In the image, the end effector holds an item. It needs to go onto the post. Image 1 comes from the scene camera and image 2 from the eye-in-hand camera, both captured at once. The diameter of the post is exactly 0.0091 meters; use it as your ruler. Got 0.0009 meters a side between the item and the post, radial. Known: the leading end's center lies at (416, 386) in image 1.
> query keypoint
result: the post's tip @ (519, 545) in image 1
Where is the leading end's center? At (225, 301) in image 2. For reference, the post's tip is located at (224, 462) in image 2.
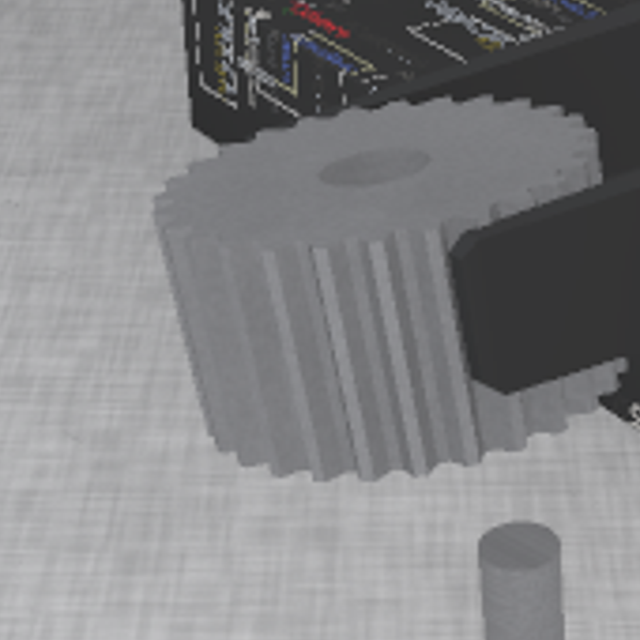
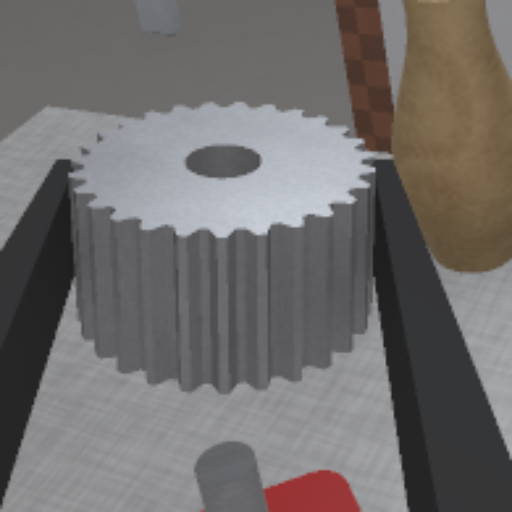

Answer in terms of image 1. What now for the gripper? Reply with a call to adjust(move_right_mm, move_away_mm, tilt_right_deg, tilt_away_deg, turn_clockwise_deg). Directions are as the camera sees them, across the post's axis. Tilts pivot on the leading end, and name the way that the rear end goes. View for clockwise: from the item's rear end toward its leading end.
adjust(9.4, 0.5, 5, -10, 0)
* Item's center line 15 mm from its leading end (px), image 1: (389, 245)
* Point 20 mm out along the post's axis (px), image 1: (509, 389)
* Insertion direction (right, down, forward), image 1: [0.01, 0.74, 0.67]
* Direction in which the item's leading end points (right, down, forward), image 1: [0.12, 0.83, 0.54]
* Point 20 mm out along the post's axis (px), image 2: (196, 347)
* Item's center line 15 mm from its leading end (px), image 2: (224, 210)
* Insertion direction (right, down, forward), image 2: [0.19, 0.94, 0.28]
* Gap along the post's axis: 21 mm
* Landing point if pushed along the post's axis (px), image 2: (253, 420)
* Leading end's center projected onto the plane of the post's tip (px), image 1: (432, 554)

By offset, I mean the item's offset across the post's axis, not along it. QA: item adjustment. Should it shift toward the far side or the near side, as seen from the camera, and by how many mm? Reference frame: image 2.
Near side, 8 mm
